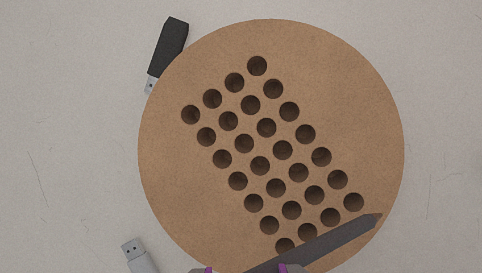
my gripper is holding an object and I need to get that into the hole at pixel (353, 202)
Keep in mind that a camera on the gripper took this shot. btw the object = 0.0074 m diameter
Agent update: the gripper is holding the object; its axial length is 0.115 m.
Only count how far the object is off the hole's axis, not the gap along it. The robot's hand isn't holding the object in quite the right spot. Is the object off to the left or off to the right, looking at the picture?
It's off to the right.

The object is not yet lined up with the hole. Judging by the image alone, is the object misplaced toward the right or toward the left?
Toward the right

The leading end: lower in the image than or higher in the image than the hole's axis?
Higher

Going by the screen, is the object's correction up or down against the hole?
The correction is down on the screen.

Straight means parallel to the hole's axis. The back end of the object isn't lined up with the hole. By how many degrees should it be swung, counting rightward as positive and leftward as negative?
+36°

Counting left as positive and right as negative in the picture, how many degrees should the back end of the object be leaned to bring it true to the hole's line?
-36°
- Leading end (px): (383, 213)
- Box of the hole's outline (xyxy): [343, 192, 364, 212]
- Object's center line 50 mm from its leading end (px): (331, 240)
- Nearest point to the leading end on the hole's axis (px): (364, 217)
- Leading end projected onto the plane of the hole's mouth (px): (370, 198)
